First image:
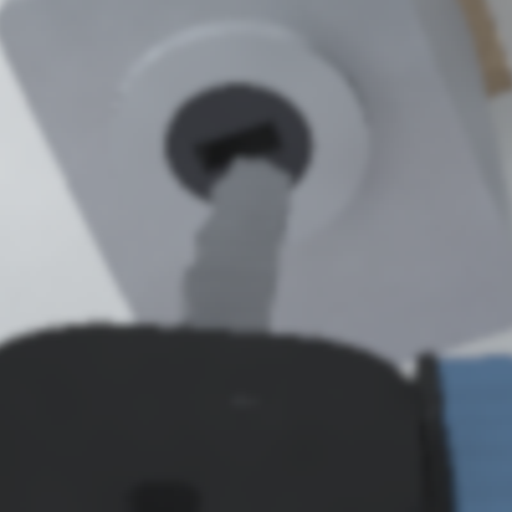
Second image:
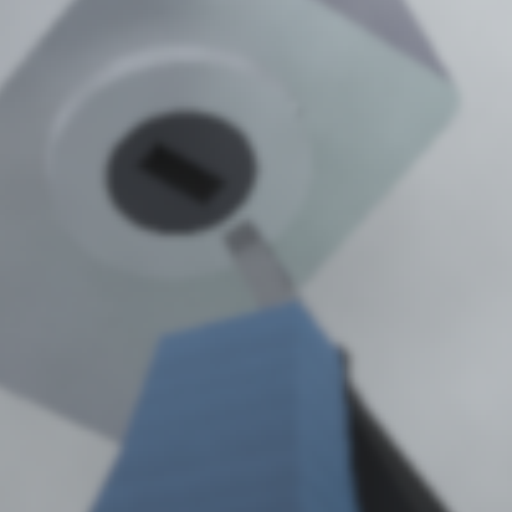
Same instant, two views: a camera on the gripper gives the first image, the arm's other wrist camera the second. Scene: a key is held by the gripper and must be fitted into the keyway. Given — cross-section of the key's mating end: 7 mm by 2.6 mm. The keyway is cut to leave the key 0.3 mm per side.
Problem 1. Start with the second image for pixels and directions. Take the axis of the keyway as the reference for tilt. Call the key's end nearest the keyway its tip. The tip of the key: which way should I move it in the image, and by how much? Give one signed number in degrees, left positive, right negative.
-6°
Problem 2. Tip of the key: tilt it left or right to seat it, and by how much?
Right by 6°
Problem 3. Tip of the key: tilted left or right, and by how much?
Left by 6°
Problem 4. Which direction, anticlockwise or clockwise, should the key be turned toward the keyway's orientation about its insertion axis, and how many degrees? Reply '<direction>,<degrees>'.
anticlockwise,23
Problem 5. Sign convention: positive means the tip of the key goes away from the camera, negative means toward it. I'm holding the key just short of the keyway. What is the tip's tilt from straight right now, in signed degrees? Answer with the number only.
5
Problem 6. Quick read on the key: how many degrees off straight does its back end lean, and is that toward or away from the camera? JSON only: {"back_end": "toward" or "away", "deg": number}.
{"back_end": "toward", "deg": 5}
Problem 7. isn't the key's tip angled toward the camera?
no
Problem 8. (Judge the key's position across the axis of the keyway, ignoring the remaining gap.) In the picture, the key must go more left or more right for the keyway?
More left
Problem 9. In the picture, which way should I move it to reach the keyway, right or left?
left
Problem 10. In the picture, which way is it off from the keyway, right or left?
right
